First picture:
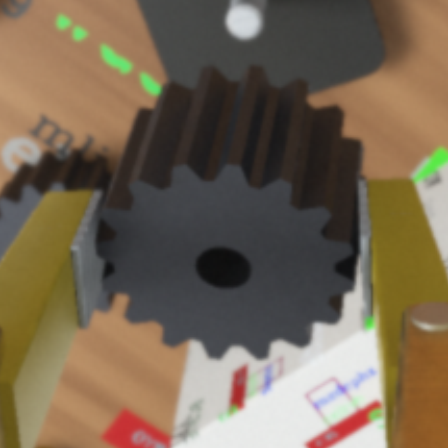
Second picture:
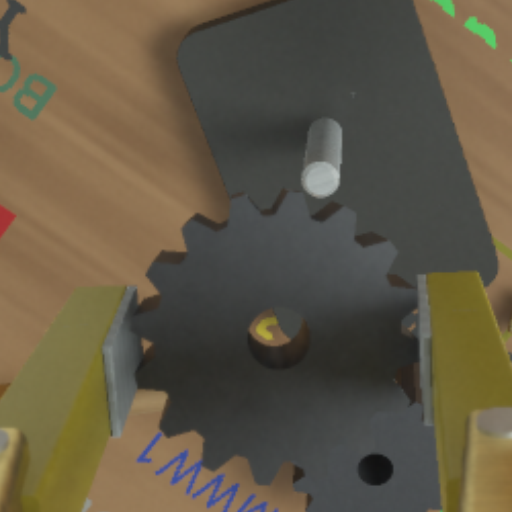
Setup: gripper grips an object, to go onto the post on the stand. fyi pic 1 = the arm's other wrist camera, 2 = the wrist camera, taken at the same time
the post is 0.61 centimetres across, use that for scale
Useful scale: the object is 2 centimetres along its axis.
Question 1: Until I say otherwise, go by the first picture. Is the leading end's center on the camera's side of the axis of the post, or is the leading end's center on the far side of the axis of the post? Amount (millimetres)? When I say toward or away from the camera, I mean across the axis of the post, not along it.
2.0 mm to the far side
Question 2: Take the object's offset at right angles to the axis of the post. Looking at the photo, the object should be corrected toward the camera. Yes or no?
Yes
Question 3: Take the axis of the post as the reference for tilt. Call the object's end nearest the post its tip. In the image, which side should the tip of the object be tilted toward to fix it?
Left
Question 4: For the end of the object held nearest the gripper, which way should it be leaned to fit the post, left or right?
right
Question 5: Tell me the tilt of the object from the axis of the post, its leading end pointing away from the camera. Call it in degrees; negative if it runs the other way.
-18
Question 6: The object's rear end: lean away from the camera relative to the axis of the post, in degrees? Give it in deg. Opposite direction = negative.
18
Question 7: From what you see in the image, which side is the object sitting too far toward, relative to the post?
The right
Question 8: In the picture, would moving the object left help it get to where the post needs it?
Yes
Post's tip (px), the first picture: (244, 23)
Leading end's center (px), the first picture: (246, 163)
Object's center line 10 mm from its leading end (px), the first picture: (235, 214)
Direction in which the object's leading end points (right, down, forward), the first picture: [0.08, -0.57, 0.82]
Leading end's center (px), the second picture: (274, 318)
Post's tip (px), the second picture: (320, 181)
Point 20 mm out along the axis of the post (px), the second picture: (315, 223)
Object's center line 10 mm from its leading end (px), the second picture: (276, 327)
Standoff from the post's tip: 60.7 mm
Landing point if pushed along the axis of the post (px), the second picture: (298, 165)
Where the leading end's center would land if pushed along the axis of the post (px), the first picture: (264, 37)
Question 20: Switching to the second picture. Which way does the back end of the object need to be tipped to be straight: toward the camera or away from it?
The back end needs to be tipped away from the camera.
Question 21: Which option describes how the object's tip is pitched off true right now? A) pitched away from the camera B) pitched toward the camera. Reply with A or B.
A
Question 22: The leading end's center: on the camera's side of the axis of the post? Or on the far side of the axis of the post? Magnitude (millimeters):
2.1 mm to the camera's side
